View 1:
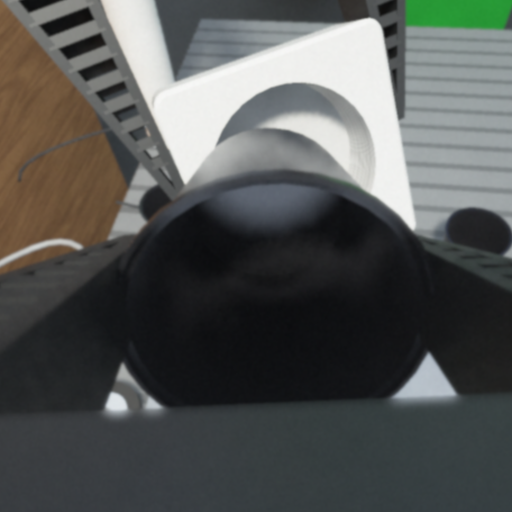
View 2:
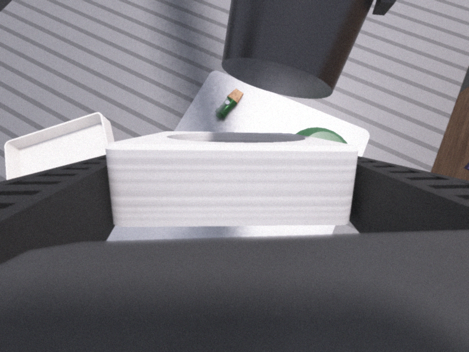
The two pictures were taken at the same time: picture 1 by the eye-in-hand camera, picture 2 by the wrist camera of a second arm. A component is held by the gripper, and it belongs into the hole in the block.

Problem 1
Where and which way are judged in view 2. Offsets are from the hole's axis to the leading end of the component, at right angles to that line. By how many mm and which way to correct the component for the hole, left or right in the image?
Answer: 16.5 mm left
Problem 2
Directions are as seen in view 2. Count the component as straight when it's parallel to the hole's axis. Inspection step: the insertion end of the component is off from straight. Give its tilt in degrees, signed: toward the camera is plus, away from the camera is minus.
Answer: 4.5°
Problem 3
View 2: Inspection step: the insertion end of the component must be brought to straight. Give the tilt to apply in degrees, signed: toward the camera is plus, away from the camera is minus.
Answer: -4.5°
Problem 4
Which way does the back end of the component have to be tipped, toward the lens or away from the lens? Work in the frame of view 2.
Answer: Toward the lens
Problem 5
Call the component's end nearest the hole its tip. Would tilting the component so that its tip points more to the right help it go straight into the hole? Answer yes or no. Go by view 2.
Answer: yes
